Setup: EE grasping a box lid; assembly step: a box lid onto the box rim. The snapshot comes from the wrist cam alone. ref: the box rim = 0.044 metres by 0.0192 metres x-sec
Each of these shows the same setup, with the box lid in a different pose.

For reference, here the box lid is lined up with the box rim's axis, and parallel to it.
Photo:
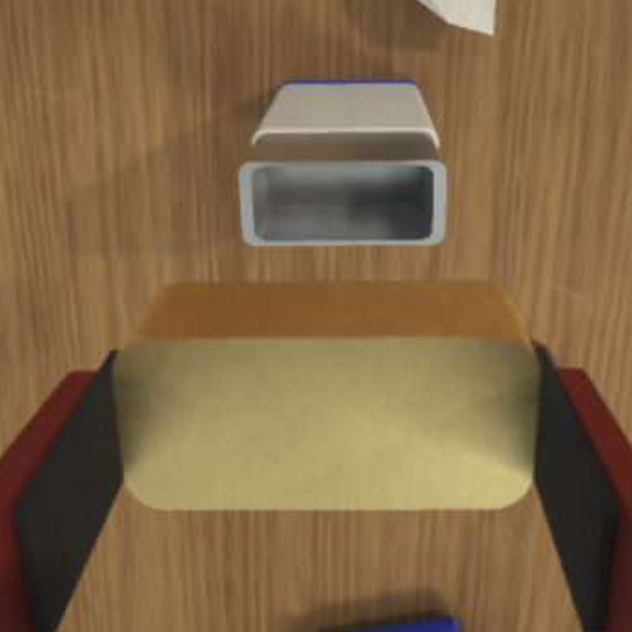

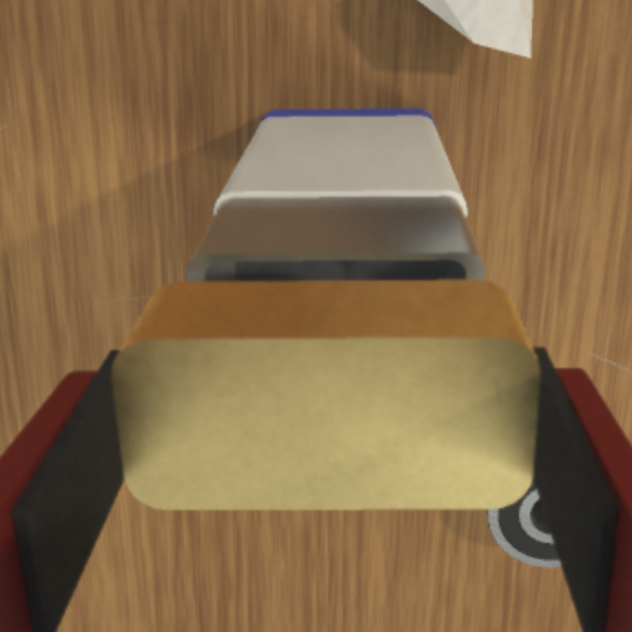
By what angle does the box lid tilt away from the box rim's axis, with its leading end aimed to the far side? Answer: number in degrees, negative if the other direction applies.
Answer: 0
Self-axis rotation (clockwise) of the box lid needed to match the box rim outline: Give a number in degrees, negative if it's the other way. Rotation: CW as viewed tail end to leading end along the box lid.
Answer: 0
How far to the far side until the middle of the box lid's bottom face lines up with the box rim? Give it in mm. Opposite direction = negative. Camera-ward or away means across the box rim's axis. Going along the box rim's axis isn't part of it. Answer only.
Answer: 0
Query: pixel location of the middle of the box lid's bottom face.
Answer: [331, 358]
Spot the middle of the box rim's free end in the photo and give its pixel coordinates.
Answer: [336, 312]
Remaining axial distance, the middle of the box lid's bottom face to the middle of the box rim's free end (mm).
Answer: 12 mm

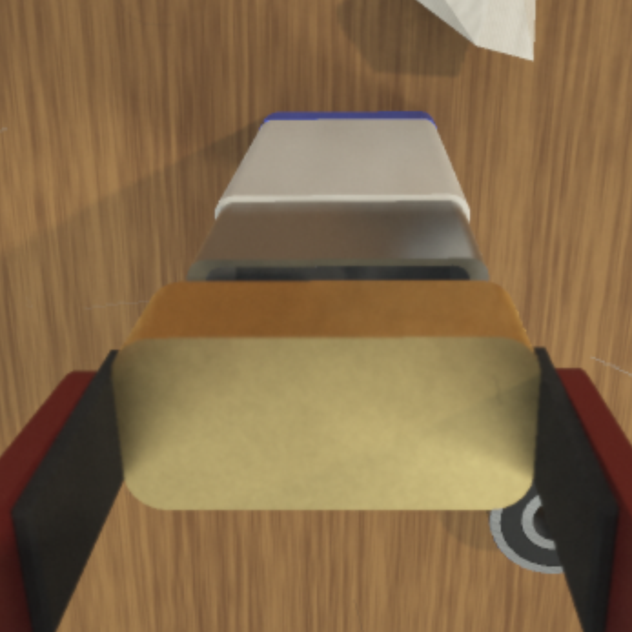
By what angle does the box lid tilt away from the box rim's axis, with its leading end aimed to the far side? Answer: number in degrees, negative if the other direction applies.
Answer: 0
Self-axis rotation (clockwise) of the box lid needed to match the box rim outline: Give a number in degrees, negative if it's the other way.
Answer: 0
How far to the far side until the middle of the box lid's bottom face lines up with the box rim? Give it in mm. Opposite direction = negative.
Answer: 0
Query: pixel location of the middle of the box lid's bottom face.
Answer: [331, 358]
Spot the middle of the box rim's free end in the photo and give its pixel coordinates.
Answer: [338, 318]
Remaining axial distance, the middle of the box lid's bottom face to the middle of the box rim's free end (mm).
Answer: 11 mm

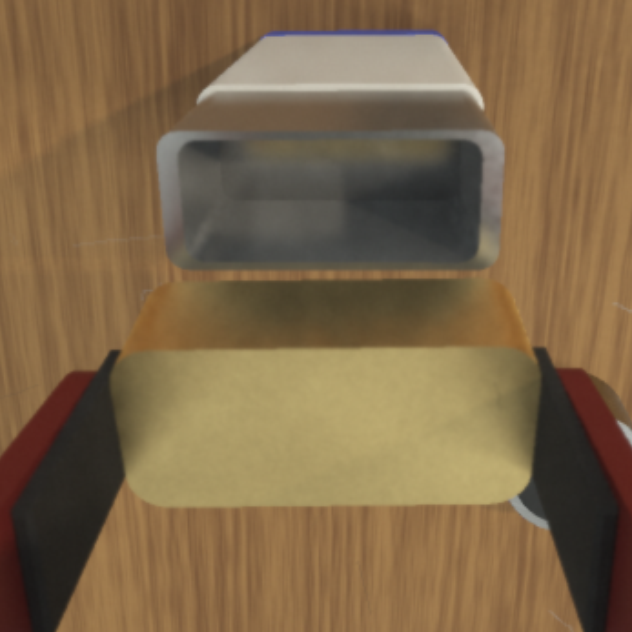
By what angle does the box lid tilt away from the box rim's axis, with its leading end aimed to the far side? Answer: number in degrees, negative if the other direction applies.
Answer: -5
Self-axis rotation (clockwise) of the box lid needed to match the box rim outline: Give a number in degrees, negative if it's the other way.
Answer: 0
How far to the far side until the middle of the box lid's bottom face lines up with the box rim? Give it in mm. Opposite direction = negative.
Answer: -20
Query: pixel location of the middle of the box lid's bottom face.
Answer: [330, 352]
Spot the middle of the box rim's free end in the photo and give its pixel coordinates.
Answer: [330, 202]
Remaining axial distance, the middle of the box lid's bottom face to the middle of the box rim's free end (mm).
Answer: 3 mm

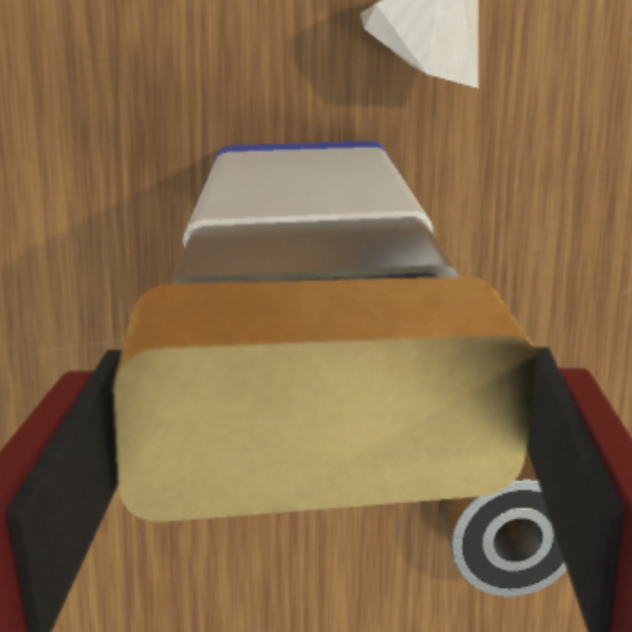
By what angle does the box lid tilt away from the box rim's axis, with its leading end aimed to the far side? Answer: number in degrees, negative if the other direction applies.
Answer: -7
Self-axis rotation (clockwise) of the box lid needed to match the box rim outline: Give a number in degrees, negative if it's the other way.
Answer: -4
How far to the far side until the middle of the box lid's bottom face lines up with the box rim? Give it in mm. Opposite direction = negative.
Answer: +3
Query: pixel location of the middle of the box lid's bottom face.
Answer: [320, 356]
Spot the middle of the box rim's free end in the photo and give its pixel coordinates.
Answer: [316, 330]
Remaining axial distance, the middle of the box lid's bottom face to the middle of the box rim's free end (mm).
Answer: 13 mm

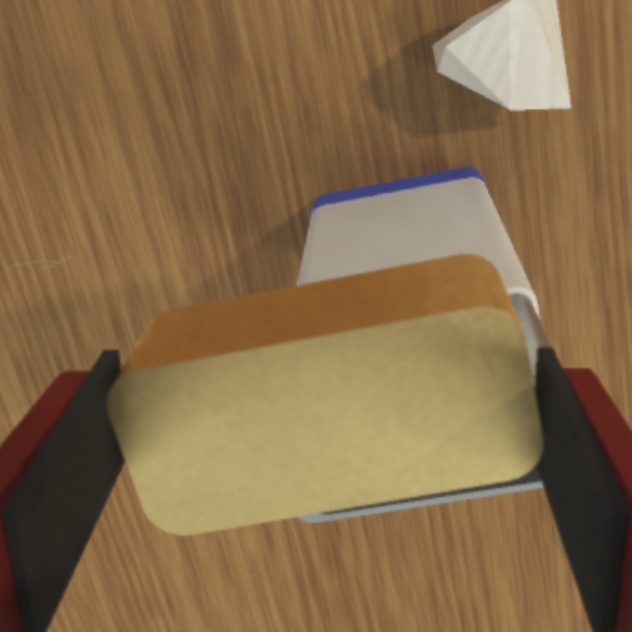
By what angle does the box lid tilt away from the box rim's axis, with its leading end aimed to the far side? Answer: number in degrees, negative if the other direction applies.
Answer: +1
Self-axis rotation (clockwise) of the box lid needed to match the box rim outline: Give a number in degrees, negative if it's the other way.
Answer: 0
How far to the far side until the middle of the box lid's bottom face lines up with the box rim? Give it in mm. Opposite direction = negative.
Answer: +20
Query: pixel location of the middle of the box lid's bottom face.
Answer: [331, 358]
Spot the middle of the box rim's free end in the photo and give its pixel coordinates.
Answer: [427, 452]
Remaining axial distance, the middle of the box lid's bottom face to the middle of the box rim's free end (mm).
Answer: 5 mm
